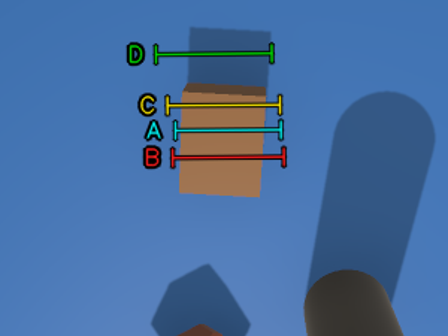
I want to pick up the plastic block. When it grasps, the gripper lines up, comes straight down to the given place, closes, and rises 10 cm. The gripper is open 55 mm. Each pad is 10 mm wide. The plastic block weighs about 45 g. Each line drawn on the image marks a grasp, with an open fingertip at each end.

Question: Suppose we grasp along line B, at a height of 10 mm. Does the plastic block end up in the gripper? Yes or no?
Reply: Yes
